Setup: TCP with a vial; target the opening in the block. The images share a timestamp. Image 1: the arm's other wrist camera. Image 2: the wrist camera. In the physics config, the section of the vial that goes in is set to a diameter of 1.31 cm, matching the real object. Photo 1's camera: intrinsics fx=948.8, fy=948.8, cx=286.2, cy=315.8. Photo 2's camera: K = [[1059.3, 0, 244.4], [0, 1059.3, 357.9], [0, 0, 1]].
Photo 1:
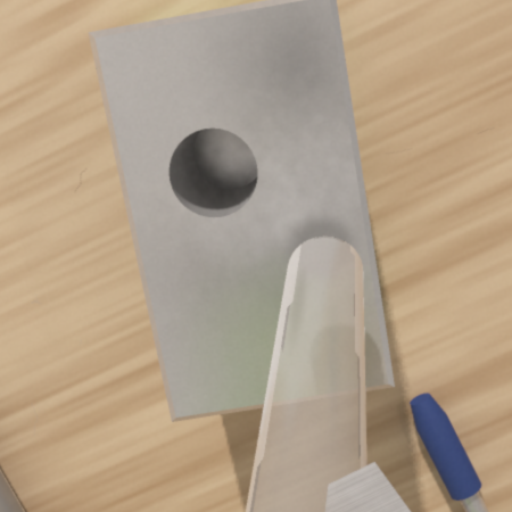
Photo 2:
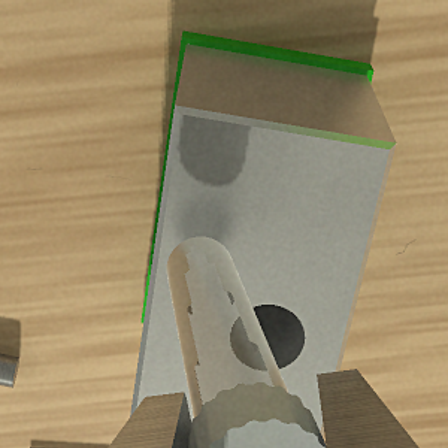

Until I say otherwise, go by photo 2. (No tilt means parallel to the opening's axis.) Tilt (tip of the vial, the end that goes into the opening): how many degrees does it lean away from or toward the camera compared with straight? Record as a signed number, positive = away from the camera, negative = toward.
9°
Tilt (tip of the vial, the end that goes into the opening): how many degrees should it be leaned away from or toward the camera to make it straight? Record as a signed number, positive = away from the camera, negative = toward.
-9°
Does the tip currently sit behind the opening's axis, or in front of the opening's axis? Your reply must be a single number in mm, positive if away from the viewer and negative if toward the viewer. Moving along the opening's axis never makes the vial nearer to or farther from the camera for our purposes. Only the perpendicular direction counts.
-21
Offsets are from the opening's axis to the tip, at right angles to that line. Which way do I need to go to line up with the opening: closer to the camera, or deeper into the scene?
Deeper into the scene.
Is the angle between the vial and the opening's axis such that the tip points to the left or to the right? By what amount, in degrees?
left, 6 degrees
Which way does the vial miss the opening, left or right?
left
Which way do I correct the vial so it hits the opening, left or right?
right
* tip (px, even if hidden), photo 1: [325, 269]
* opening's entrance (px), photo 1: [213, 173]
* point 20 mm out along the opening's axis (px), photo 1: [202, 186]
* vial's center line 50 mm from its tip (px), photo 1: [314, 418]
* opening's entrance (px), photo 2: [267, 338]
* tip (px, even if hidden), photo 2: [199, 268]
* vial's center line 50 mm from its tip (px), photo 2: [225, 353]
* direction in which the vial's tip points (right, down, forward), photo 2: [-0.12, -0.34, 0.93]
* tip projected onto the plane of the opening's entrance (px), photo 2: [201, 246]
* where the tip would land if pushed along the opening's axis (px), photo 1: [323, 257]
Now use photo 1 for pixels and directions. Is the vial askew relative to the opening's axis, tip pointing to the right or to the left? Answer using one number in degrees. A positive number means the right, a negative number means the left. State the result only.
3
